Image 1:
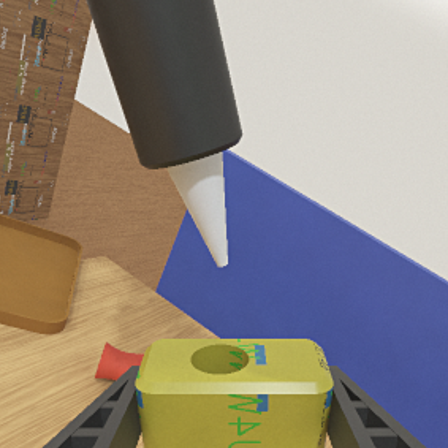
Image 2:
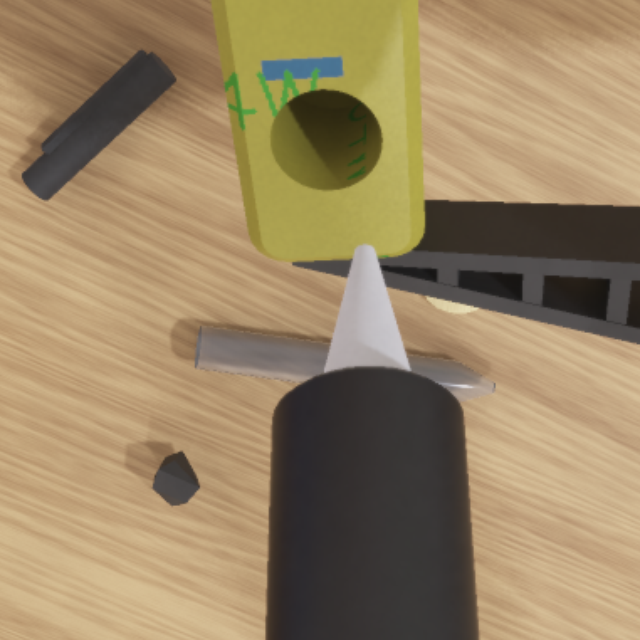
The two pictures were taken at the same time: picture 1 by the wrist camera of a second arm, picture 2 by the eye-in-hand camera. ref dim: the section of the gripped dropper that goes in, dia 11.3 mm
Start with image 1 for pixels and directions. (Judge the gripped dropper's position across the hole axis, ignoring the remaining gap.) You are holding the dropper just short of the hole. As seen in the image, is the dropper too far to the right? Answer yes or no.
Yes
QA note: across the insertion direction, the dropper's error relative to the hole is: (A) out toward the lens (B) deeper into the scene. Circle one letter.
A
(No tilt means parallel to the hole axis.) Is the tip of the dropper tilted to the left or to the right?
The tip is tilted to the right.
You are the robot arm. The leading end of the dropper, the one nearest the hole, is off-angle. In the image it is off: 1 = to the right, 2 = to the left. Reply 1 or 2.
1
